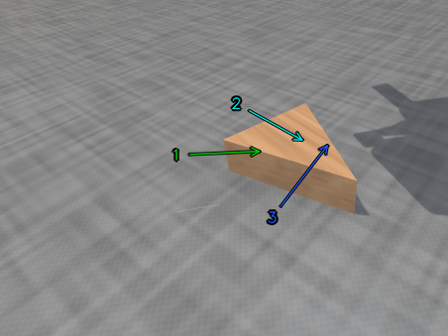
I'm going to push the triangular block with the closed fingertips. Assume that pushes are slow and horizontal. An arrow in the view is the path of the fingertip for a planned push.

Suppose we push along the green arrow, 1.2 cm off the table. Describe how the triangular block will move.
It slides along with almost no turn.
